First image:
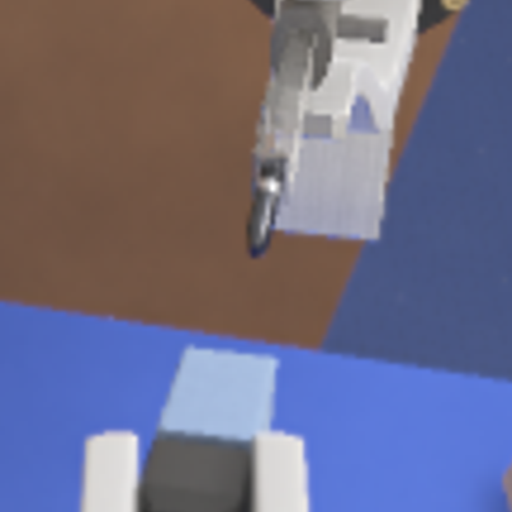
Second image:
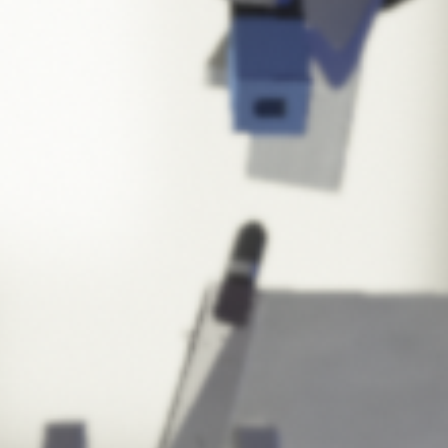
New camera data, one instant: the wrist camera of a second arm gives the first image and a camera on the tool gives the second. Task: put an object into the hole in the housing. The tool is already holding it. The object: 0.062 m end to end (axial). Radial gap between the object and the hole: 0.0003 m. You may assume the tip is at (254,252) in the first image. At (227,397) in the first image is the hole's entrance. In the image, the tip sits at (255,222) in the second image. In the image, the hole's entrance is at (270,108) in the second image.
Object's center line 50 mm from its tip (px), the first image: (307,20)
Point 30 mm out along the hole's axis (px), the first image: (266,258)
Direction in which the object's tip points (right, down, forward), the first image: [-0.17, 0.74, -0.65]
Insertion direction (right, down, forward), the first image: [-0.17, 0.59, -0.79]
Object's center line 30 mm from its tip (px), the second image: (204,406)
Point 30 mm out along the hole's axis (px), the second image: (282,257)
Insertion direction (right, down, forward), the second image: [0.01, -0.77, 0.64]
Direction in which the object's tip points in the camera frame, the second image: [0.22, -0.75, 0.62]
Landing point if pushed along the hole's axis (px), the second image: (248,101)
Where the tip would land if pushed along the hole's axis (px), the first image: (219,368)

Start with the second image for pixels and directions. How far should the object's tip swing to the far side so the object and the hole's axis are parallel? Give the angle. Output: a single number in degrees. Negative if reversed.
-2

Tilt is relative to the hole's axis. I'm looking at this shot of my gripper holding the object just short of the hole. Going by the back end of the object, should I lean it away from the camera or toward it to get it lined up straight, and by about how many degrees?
Away from the camera, 2°

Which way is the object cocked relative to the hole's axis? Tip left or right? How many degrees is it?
Right, 12°

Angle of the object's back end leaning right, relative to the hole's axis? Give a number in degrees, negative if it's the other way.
-12

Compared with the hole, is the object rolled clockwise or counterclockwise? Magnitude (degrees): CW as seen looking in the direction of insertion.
Can't tell exactly from this view: probably between 10° clockwise and 21° counterclockwise. A closer look or another angle would help.

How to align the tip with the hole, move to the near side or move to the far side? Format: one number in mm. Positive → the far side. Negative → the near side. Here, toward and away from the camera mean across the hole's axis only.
1

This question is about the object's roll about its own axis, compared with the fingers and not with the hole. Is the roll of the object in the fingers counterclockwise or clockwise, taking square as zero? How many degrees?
Hard to tell from this view: somewhere between 12° clockwise and 19° counterclockwise. I'd look again from closer, or from another side.
